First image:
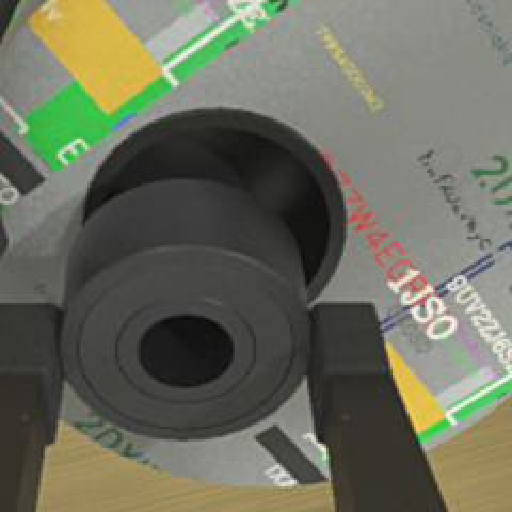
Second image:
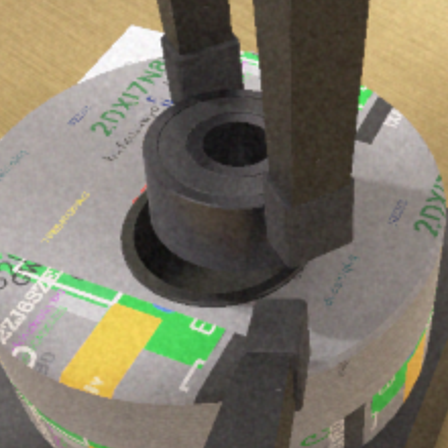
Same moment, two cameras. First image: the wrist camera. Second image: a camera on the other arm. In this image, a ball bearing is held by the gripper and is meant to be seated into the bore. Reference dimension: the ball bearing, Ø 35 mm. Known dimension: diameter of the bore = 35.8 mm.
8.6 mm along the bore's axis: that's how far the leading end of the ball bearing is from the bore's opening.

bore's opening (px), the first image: [214, 233]
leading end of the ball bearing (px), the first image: [184, 279]
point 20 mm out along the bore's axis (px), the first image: [218, 305]
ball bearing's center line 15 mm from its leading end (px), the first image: [185, 344]
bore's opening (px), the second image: [220, 226]
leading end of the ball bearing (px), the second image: [239, 207]
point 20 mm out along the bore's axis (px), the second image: [210, 156]
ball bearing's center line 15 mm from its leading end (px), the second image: [238, 149]
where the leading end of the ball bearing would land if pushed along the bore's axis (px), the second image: [243, 235]
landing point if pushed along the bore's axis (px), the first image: [184, 250]

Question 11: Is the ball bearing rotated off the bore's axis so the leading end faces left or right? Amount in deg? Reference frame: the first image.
left, 1 deg

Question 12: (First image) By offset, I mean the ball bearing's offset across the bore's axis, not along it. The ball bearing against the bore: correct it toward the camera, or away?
toward the camera

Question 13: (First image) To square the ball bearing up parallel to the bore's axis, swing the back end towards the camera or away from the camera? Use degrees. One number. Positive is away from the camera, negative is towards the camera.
-5

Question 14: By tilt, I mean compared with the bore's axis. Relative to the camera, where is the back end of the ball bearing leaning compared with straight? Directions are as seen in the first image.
Away from the camera

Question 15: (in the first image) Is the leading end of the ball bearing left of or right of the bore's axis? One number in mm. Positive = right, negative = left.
-4.8
